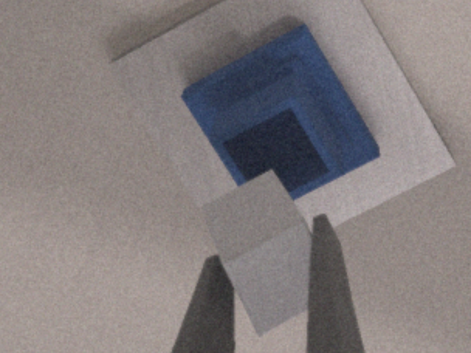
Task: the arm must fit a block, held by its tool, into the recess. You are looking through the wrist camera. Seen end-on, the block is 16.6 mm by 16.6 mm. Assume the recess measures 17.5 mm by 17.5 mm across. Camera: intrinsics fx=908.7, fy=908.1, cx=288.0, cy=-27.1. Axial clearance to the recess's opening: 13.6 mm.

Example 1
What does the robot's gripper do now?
Tilt the block's rear end 15° left and 9° farther from the camera, pivoting on its tip. Twist it 7° counterclockwise, as seen from its rear end. Move the block 3.0 mm right and 8.6 mm closer to the camera. Then push it straight in.
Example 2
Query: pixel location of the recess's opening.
(275, 157)
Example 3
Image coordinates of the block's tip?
(252, 220)
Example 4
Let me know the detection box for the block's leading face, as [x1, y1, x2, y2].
[203, 171, 299, 269]
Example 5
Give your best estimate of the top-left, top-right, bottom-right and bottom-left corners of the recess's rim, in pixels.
(221, 143), (290, 107), (329, 171), (262, 206)
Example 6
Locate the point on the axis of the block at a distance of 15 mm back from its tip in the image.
(267, 249)
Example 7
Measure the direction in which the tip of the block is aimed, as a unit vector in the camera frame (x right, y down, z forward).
[-0.23, -0.12, 0.97]
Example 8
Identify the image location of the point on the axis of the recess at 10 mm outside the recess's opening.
(273, 177)
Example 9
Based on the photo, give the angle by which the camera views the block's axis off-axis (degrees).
25
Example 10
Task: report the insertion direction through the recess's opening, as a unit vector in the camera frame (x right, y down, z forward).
[0.05, -0.23, 0.97]
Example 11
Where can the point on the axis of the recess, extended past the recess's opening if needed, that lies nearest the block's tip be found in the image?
(271, 185)
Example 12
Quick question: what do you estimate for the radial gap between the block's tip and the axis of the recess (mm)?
9.1
